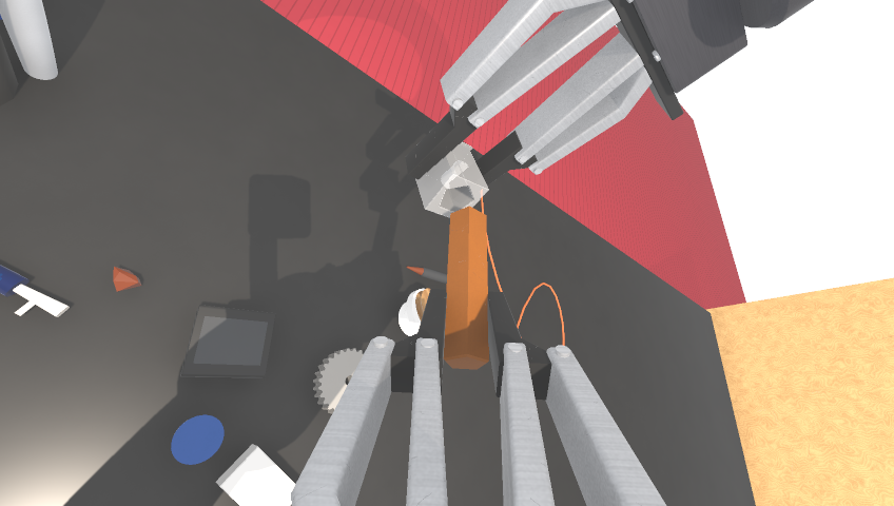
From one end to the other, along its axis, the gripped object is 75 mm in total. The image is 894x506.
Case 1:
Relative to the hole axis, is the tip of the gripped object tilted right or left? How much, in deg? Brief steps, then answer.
Tip at [468, 216]
50 mm back along its center line: [466, 305]
If it were straight, that would be at [501, 298]
The difference has a component of 34.8 px left
At about 2.31 px/mm, that's 34.8 / 2.31 = 15.1 mm
Its back end leans asin(15.1 / 50) = 18° that way, so its tip points right
Answer: right, 18°
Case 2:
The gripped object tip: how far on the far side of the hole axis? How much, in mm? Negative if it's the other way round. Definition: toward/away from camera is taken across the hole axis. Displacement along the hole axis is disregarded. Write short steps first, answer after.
Tip at [468, 216], hole at [457, 199]
Gap along the axis ≈ 10.0 mm
Pushed straight in, it lands at [462, 203]
Its miss has a component of 5.8 px away from the camera
Scale that way ≈ 1.31 px/mm
Offset = 5.8 / 1.31 = 4.4 mm
Answer: 4.4
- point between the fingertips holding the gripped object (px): [466, 304]
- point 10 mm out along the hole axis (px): [462, 213]
